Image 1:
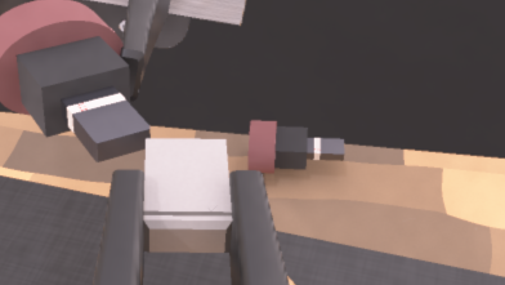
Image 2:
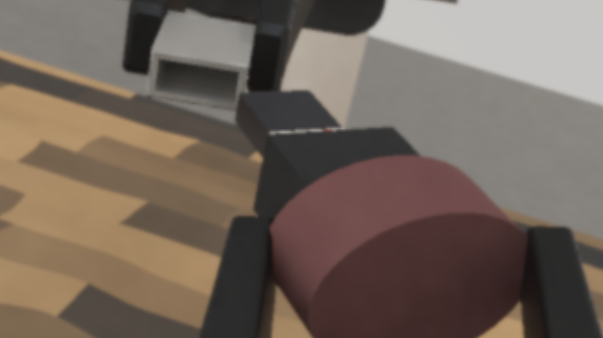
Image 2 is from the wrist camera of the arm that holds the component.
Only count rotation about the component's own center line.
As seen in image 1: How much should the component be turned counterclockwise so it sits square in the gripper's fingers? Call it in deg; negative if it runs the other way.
-12
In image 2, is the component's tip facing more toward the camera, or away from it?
Away
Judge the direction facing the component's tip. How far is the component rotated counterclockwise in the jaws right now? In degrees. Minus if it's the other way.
+12
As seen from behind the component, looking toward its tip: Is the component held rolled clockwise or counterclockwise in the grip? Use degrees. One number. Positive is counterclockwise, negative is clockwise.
-12
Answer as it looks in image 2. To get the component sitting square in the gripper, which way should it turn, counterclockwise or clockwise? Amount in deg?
Counterclockwise, 12°
